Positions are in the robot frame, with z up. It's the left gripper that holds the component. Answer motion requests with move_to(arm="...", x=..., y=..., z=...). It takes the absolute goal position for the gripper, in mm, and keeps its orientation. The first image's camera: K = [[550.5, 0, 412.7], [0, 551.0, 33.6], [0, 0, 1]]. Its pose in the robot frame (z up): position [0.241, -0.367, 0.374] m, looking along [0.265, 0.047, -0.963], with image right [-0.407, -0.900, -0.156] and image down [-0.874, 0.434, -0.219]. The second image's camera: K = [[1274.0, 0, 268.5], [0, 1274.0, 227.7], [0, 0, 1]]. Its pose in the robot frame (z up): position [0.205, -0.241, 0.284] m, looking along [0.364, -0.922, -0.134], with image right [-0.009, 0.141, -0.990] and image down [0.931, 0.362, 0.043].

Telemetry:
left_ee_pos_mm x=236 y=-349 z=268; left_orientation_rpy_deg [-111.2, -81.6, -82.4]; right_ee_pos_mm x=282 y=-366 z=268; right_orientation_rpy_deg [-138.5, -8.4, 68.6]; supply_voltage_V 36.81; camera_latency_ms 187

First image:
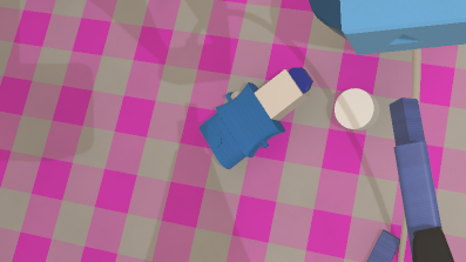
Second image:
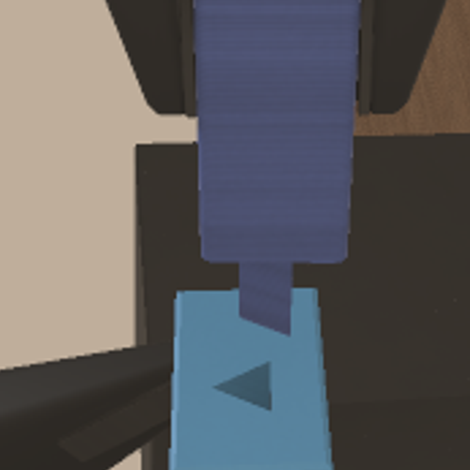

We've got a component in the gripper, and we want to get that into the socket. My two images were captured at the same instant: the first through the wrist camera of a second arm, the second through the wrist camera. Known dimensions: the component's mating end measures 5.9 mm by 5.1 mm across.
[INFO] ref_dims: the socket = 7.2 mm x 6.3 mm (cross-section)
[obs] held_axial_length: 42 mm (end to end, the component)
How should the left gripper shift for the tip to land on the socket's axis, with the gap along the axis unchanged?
move_to(arm="left", x=236, y=-351, z=270)

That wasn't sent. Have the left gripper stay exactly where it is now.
move_to(arm="left", x=236, y=-349, z=268)

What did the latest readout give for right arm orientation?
[-138.5, -8.4, 68.6]
